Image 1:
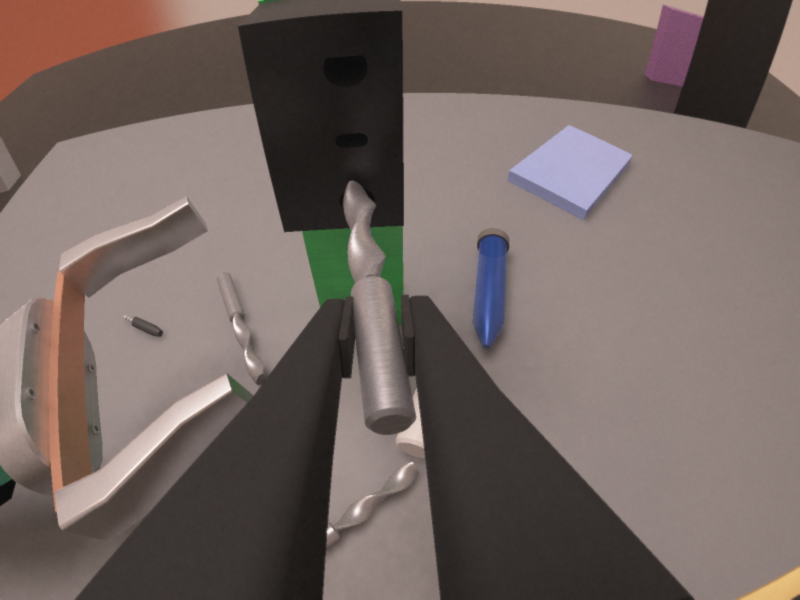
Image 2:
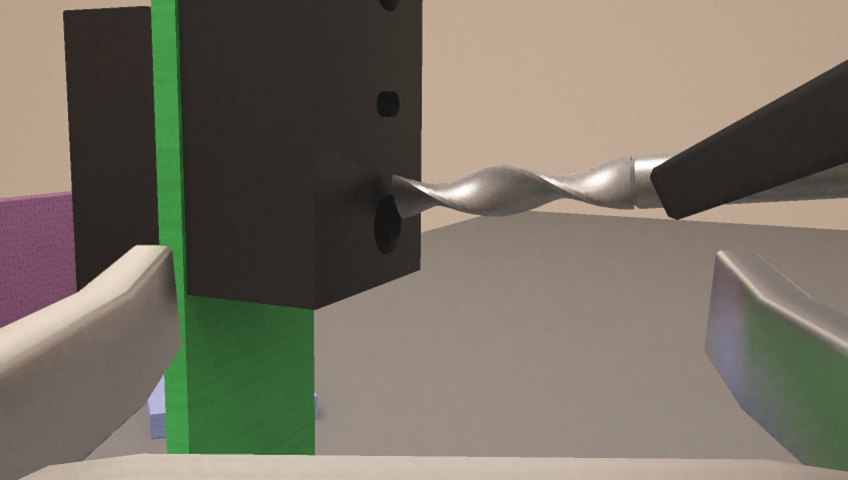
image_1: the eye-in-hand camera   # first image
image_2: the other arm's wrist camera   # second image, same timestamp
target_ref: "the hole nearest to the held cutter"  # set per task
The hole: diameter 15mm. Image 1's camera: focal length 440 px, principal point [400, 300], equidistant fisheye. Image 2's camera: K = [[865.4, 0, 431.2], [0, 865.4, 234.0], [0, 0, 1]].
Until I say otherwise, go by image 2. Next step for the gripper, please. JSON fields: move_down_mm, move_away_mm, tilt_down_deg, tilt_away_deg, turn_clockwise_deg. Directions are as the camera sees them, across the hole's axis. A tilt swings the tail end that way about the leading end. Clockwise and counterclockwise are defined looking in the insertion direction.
{"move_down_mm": 7.0, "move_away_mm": 0.2, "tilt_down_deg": 6, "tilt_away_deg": -5, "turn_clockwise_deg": 0}
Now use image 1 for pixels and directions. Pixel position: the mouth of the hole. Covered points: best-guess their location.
[357, 201]
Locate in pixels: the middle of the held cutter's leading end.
[357, 192]
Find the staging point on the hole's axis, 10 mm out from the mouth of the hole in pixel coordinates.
[356, 217]
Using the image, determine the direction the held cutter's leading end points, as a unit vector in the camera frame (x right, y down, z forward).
[-0.14, -0.70, 0.70]
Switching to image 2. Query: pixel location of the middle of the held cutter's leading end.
[398, 197]
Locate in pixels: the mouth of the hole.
[388, 224]
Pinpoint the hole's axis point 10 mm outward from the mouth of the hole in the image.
[424, 227]
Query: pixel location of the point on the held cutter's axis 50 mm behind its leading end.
[601, 184]
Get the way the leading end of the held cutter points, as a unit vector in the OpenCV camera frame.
[-0.94, 0.04, 0.33]
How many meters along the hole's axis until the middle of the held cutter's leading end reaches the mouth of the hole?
0.0025 m
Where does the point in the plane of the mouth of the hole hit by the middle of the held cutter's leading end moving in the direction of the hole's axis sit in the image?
[389, 196]
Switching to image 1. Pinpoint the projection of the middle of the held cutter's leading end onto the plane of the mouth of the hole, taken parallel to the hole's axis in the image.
[357, 188]
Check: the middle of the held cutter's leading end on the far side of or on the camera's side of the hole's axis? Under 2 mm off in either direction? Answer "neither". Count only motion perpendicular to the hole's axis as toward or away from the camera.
Camera's side
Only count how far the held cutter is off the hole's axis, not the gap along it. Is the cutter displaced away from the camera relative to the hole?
No
